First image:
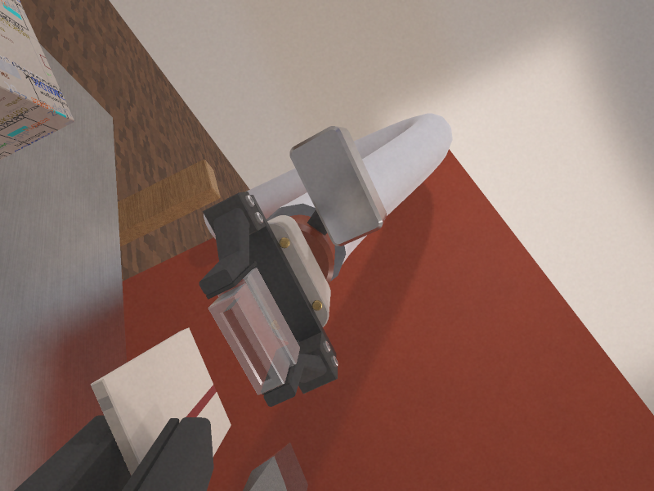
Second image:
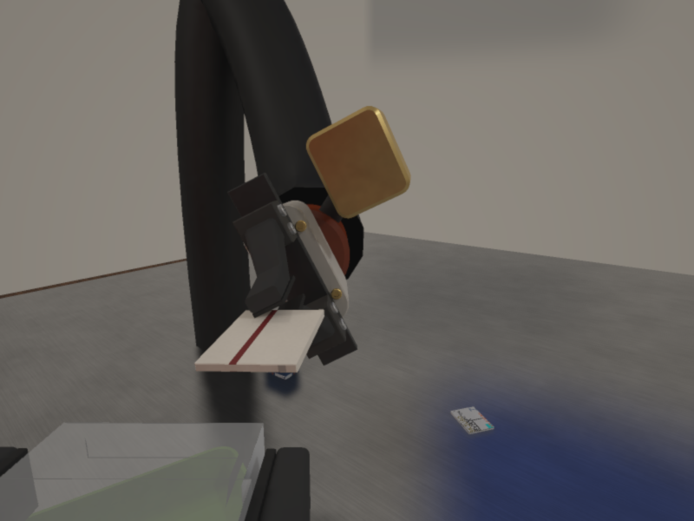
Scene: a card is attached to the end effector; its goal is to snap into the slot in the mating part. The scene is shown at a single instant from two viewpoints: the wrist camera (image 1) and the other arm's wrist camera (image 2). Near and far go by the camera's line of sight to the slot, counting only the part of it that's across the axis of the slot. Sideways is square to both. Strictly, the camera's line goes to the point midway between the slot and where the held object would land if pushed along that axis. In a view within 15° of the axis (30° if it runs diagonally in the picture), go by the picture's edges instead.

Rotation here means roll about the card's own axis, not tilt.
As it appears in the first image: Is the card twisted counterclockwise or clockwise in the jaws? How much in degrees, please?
Counterclockwise, 23.3°

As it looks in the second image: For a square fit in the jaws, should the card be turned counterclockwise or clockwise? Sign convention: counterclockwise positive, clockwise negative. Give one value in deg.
+23.3

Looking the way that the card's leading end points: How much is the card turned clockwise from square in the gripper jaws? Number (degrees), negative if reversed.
-23.3

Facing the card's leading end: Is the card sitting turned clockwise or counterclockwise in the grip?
Clockwise

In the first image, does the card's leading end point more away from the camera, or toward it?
Away
